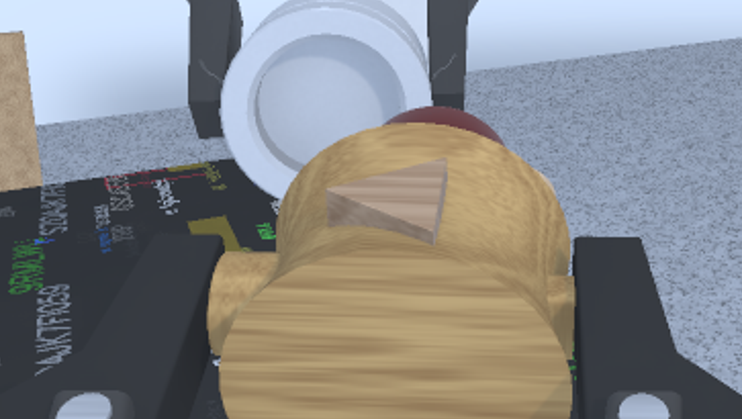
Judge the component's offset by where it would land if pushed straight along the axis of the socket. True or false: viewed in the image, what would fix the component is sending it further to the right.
False
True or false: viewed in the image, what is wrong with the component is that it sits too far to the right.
True
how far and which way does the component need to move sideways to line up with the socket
16 mm left
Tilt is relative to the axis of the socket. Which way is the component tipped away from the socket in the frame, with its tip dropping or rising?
rising
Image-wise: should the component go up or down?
Up
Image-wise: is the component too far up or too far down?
Too far down
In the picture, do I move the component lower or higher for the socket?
Move it higher in the picture.
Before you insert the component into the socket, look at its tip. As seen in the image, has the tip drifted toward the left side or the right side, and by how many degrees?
The right side, 8 degrees
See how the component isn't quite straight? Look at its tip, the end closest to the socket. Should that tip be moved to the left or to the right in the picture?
Left
